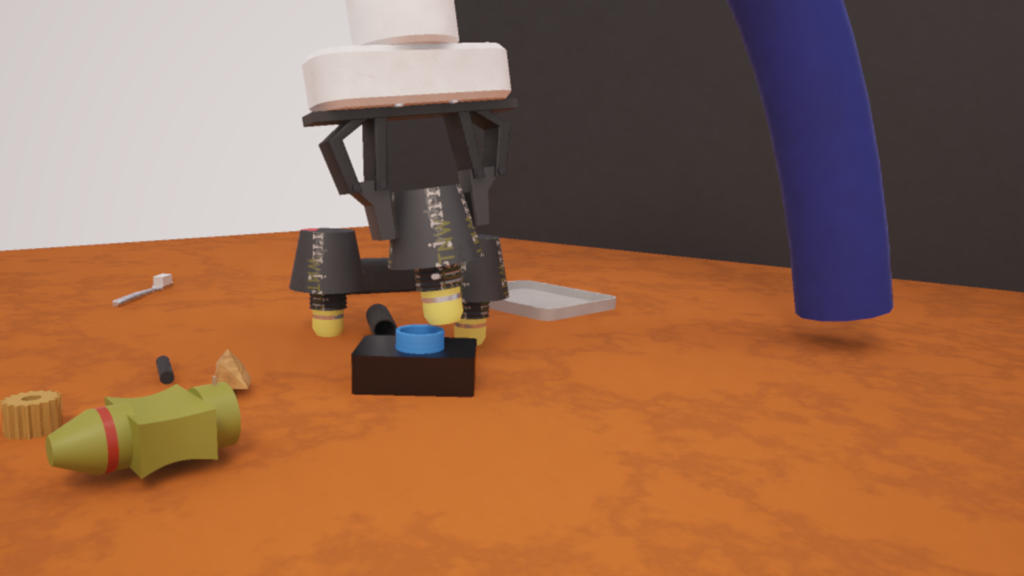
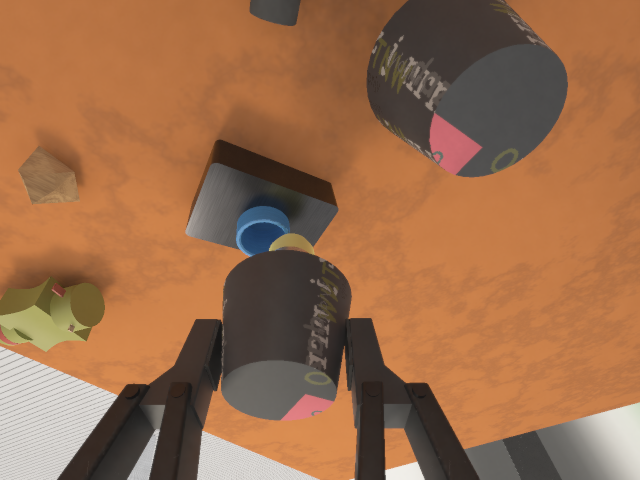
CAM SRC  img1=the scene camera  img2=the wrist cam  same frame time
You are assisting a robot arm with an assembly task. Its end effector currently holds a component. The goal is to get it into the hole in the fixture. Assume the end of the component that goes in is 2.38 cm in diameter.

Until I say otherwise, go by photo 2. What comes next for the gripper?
Swing the component's tail end 7° to the right and 5° further from the camera, pivoting on its tip. Move the component 0.0150 m to the left and 0.0023 m nearer to the camera. Then guide it straight in.
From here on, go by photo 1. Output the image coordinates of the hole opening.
(420,329)
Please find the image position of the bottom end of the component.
(444,321)
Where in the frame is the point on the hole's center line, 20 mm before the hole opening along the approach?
(420,296)
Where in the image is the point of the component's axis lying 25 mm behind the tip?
(439,281)
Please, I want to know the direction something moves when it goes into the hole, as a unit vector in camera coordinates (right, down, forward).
[-0.03, 0.99, 0.17]
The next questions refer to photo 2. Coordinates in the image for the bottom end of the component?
(292,247)
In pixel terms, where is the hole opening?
(263,240)
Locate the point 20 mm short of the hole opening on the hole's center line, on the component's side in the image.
(264,268)
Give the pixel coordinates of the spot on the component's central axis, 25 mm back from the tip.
(289,280)
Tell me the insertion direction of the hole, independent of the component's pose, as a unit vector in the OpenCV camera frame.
[-0.13, -0.67, 0.73]
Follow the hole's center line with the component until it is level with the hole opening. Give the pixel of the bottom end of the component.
(291,241)
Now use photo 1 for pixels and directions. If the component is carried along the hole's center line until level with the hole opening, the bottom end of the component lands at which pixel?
(444,328)
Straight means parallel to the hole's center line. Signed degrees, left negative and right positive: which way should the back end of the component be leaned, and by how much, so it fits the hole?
+9°
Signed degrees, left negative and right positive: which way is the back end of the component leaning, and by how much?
-9°
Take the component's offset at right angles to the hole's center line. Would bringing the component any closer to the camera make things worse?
No
